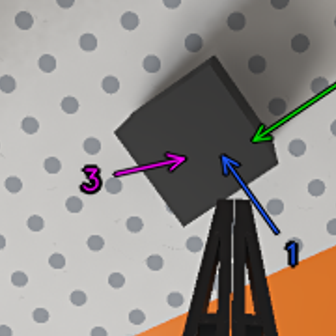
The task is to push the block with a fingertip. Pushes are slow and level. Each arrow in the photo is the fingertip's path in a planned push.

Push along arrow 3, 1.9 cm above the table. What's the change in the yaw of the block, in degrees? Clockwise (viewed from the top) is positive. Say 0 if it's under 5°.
-13
